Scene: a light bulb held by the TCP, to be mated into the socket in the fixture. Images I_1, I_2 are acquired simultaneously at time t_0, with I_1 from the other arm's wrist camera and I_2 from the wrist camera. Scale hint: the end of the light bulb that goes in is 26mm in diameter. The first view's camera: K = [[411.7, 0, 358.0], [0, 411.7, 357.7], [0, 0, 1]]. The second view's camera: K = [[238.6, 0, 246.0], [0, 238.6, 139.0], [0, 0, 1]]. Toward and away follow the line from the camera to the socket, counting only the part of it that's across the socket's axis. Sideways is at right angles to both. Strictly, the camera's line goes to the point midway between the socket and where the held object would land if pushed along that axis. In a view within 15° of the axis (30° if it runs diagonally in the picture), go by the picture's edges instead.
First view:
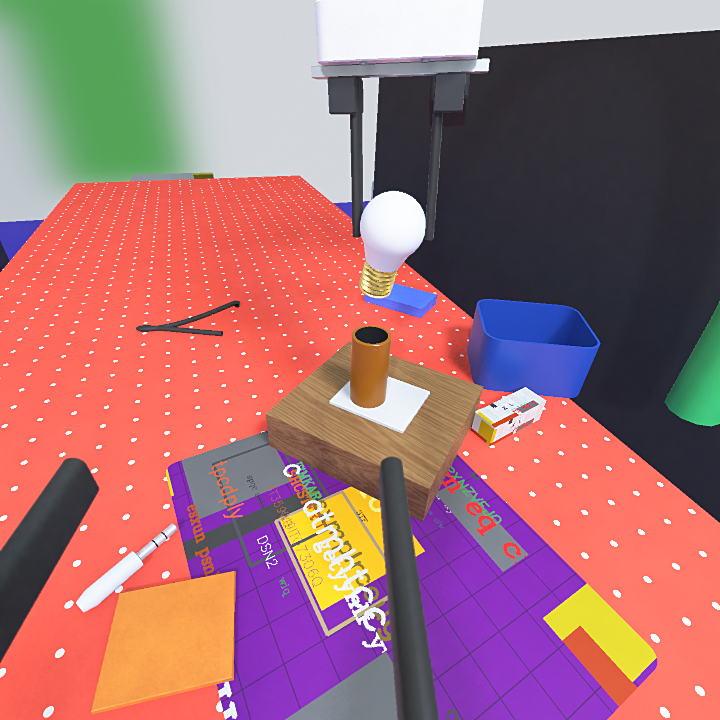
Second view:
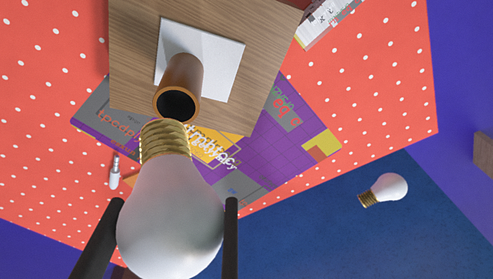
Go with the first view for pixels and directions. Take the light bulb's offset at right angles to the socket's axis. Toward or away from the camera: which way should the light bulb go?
Toward the camera

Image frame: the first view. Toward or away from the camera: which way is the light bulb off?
Away from the camera

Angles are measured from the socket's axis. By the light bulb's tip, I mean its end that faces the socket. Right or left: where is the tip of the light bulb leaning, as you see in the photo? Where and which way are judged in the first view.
left

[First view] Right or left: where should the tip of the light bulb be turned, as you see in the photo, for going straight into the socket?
right

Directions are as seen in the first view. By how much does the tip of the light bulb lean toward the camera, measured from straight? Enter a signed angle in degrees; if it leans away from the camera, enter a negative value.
-13°

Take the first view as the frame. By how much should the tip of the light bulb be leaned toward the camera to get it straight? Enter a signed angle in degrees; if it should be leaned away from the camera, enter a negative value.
13°

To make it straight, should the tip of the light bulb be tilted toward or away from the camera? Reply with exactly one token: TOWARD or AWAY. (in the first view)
TOWARD
